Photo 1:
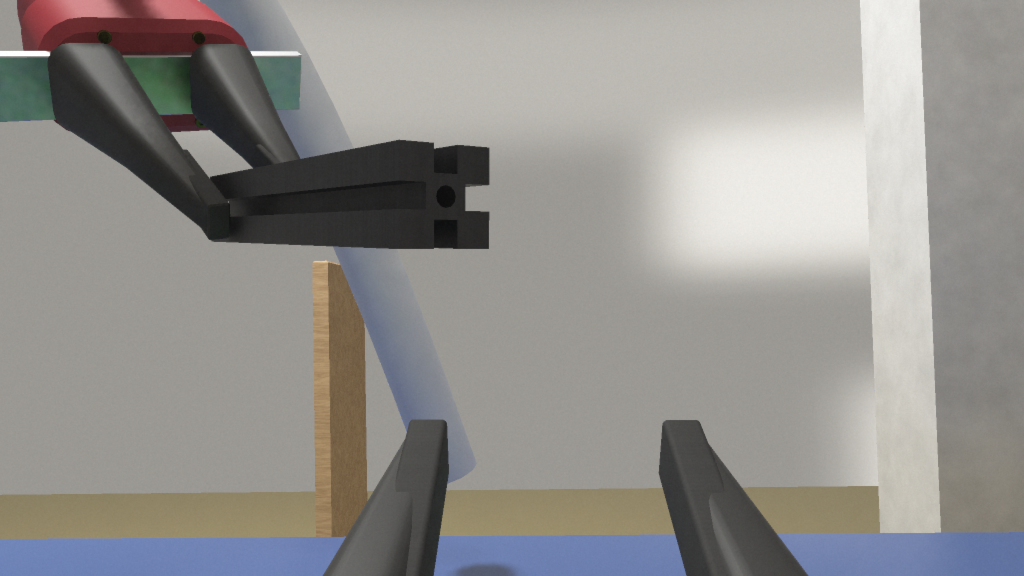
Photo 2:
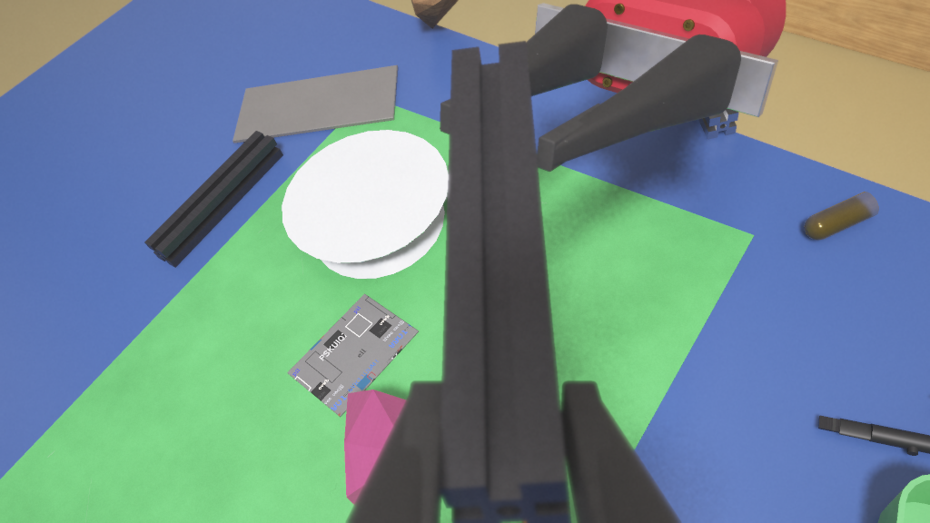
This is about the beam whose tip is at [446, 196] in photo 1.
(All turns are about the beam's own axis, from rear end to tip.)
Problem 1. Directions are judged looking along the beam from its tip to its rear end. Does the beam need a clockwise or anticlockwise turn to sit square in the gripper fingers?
Anticlockwise

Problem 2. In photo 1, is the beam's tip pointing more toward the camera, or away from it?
Toward

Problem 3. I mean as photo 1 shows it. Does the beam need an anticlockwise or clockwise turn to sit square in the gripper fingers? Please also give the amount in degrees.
Anticlockwise, 8 deg

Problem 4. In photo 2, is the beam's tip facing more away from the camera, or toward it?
Away

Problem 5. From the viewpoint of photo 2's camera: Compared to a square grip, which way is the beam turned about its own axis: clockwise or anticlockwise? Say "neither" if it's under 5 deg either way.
Anticlockwise
